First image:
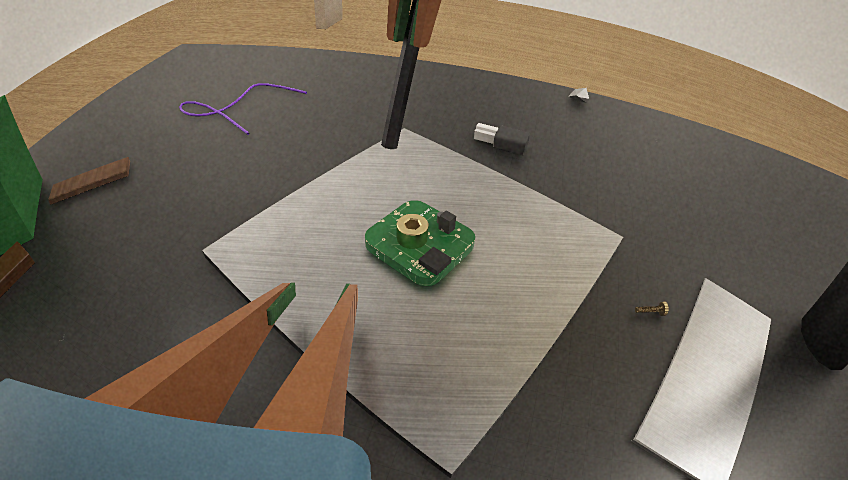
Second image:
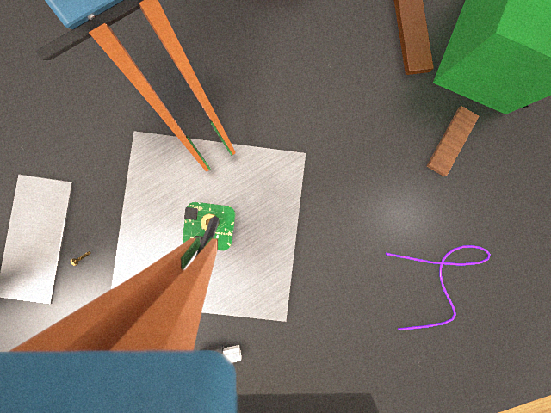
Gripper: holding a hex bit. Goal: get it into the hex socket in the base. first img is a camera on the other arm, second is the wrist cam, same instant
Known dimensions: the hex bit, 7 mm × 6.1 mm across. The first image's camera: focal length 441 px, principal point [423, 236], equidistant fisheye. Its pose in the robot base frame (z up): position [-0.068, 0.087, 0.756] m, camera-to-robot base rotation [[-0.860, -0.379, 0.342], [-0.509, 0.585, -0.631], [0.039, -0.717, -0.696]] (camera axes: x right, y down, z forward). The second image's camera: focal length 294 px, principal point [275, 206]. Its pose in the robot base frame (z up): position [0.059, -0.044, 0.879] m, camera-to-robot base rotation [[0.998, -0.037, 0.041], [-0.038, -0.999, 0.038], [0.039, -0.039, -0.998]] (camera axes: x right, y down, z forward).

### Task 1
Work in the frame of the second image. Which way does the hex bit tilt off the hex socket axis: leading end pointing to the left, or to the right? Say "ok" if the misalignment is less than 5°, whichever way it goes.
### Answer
ok
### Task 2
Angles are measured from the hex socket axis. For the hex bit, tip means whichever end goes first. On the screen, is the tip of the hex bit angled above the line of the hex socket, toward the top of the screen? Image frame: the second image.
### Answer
Yes
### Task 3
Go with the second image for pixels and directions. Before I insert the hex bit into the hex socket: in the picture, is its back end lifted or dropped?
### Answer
Dropped
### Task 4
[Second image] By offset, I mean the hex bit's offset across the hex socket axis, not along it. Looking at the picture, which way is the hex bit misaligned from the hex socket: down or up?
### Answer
Up
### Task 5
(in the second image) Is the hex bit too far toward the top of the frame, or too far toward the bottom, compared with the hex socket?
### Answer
Too far toward the top
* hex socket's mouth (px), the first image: [412, 223]
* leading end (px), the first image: [388, 147]
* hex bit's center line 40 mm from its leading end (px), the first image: [408, 55]
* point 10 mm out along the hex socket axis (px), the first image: [413, 207]
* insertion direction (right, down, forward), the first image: [-0.04, 0.72, 0.70]
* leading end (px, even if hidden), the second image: [214, 219]
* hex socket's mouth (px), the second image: [209, 222]
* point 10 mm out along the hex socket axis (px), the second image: [207, 222]
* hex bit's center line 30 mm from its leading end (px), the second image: [208, 237]
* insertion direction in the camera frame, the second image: [-0.04, 0.04, 1.00]
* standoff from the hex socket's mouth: 39.8 mm
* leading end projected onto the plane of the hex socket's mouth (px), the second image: [222, 219]
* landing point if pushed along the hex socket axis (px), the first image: [389, 217]
